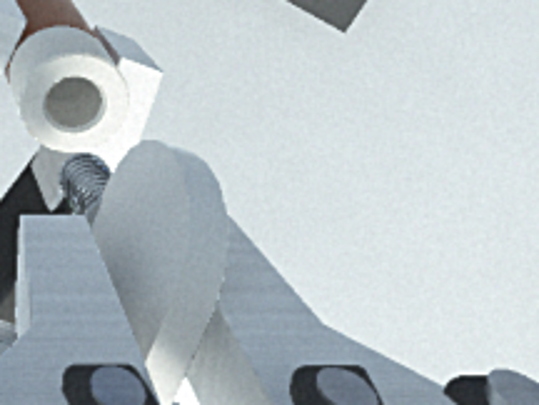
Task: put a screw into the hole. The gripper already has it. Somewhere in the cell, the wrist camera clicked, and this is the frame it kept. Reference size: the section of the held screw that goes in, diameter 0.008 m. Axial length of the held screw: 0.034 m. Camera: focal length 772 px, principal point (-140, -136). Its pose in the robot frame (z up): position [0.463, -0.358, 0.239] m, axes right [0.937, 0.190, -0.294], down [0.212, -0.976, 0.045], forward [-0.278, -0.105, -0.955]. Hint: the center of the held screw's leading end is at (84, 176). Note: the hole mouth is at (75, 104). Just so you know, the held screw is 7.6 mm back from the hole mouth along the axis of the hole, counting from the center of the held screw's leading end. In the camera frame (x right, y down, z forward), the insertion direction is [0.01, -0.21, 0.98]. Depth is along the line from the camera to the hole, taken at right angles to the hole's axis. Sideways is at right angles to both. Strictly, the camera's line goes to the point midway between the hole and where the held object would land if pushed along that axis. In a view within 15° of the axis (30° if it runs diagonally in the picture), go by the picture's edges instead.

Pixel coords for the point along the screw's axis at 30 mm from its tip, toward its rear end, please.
(161, 315)
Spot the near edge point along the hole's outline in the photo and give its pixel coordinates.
(64, 81)
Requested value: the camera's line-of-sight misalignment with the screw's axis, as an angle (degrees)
32°
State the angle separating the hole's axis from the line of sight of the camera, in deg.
32°
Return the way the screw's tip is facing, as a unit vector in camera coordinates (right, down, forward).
[0.00, -0.11, 0.99]
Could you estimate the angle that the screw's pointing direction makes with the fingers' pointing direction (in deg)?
6°
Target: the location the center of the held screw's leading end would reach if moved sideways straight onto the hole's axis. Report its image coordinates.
(88, 130)
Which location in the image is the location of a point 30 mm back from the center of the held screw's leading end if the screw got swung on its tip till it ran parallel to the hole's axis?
(157, 338)
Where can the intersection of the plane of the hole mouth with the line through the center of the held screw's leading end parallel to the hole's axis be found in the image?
(70, 147)
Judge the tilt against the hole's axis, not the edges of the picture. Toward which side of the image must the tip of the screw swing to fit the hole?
Right
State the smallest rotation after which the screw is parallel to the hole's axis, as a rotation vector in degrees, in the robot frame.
[5, 1, -2]
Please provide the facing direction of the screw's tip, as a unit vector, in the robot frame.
[-0.30, 0.01, -0.95]
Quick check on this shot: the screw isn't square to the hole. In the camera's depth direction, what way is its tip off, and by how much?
Away from the camera, 5°
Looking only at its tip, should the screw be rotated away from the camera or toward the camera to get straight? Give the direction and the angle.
Toward the camera, 5°
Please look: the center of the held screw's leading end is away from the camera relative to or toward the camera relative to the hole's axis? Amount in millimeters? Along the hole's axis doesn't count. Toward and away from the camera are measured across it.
Away, 7 mm
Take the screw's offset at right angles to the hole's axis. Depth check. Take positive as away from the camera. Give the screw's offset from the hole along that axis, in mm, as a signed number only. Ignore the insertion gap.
+7
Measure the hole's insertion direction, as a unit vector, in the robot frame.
[-0.31, 0.10, -0.95]
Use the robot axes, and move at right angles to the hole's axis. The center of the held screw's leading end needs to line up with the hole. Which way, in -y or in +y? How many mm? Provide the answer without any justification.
+y, 7 mm
